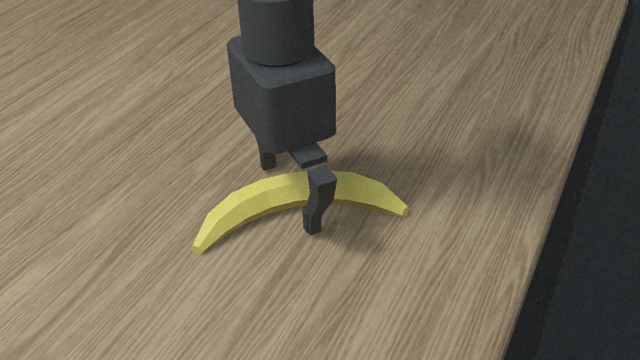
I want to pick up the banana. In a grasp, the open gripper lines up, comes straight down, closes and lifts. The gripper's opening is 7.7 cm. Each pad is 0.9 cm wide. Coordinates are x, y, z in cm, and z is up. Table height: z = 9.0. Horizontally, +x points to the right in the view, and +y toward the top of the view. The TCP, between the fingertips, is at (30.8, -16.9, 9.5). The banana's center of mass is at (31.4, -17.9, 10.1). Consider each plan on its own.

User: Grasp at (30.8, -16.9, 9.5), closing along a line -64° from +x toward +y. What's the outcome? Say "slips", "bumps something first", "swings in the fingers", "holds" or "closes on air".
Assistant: holds

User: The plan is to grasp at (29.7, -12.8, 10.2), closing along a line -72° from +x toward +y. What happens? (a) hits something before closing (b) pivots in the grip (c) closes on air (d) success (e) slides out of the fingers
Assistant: a

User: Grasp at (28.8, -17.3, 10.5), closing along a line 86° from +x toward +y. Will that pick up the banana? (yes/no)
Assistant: no

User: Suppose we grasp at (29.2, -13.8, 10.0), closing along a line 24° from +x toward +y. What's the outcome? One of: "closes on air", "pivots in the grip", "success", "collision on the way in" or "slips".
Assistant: closes on air

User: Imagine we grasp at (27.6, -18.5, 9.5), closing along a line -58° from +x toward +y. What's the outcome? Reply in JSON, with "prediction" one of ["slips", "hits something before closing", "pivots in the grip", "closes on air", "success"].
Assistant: {"prediction": "success"}

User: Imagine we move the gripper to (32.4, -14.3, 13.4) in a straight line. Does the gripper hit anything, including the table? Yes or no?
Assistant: No

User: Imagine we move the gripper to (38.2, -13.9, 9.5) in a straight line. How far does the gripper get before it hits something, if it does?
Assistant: About 4.2 cm
